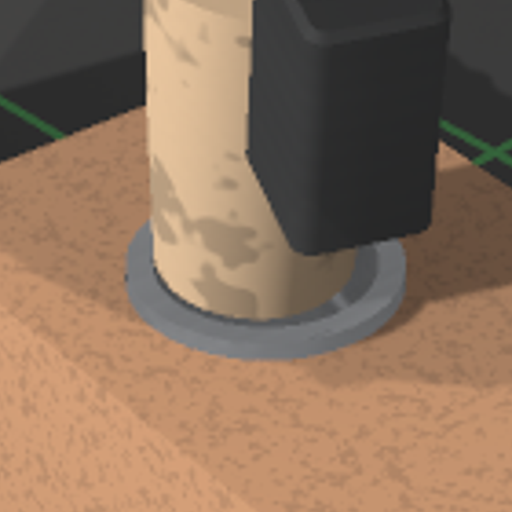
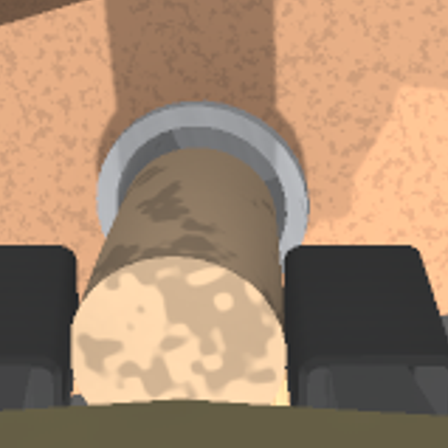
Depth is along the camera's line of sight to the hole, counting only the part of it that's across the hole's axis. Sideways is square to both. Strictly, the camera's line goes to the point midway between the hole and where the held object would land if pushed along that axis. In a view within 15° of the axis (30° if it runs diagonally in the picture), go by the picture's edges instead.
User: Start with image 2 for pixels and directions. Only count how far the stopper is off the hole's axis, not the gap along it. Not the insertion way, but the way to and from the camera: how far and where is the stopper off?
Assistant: 0.7 mm too far from the camera
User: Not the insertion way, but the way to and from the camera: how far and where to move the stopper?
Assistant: 0.7 mm closer to the camera
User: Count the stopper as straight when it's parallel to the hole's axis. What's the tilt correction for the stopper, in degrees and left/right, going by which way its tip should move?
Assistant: 6° right
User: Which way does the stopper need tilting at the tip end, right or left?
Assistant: Right
